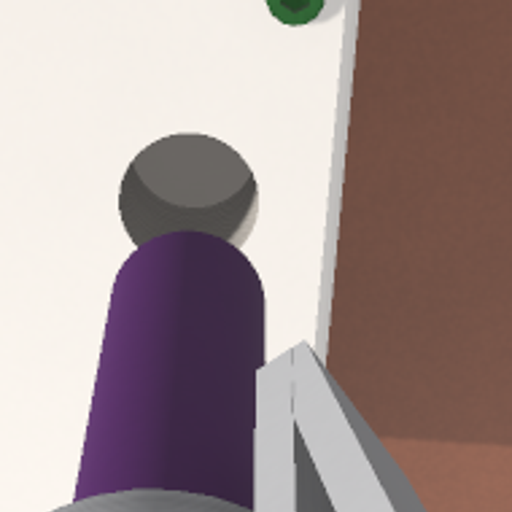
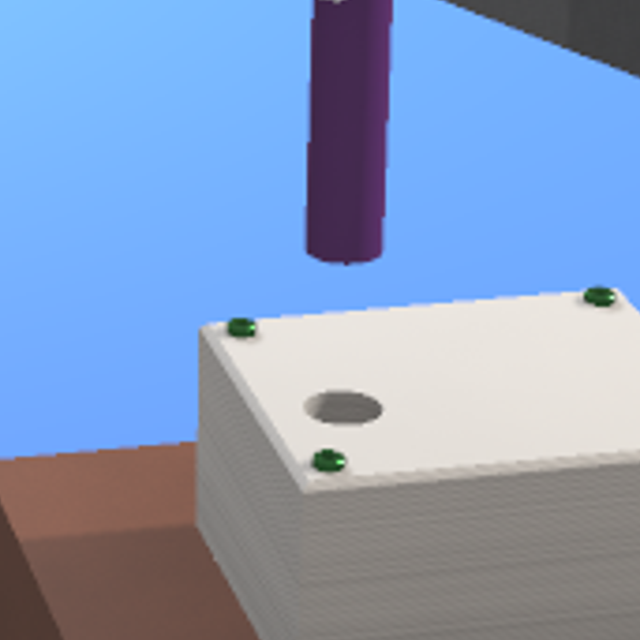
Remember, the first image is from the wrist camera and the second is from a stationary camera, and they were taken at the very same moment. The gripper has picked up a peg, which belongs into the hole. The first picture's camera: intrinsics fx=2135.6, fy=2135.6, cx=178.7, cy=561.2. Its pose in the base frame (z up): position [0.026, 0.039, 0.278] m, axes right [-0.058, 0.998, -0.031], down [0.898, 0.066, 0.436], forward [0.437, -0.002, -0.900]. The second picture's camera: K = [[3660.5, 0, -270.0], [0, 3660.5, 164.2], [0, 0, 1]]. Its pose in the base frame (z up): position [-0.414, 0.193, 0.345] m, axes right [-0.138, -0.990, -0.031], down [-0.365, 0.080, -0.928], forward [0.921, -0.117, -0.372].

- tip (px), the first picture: [187, 305]
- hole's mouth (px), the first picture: [188, 202]
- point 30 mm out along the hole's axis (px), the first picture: [178, 316]
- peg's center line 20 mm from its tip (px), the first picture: [179, 402]
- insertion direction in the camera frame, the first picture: [0.03, -0.44, 0.90]
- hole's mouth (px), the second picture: [343, 407]
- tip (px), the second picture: [343, 249]
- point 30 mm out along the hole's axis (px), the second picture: [349, 228]
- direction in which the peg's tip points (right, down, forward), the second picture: [0.03, 0.93, 0.37]
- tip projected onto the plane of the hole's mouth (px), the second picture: [338, 407]
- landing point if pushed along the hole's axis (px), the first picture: [196, 205]

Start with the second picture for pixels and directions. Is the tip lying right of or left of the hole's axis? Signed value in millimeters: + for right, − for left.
-0.7

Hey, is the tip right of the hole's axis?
no

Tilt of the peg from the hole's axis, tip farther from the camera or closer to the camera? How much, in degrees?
0 deg

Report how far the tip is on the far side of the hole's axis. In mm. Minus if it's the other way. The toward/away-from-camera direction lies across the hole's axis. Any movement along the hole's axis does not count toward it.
0.1

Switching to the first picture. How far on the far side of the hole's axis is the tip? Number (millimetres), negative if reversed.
0.3

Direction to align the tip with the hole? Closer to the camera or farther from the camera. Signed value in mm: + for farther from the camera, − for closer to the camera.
-0.3
